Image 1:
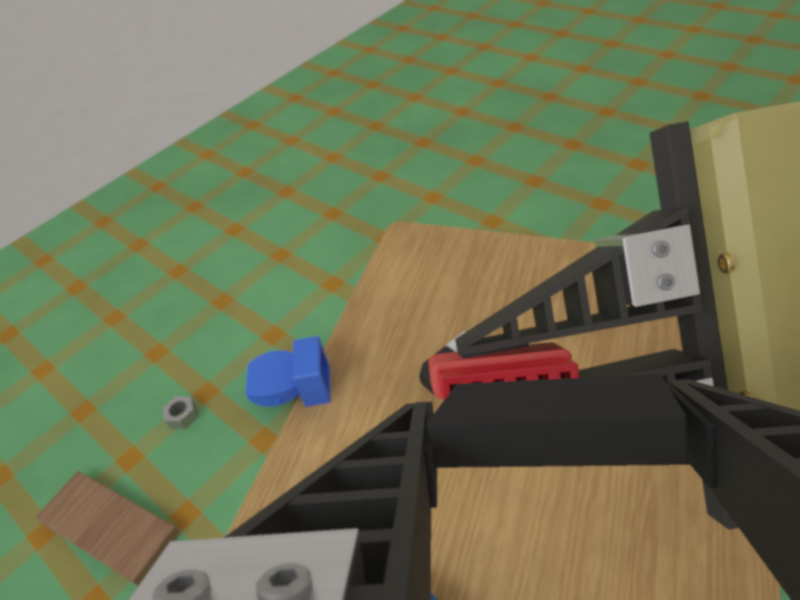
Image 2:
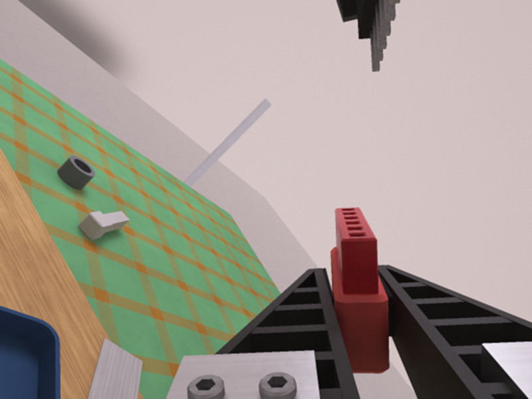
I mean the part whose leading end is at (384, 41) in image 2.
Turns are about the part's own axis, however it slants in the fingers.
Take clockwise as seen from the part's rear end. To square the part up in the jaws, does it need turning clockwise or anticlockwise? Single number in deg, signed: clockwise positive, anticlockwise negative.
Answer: 0
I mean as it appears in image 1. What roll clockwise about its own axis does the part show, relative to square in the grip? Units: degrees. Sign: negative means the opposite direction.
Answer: 0
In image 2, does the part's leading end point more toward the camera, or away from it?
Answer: Toward
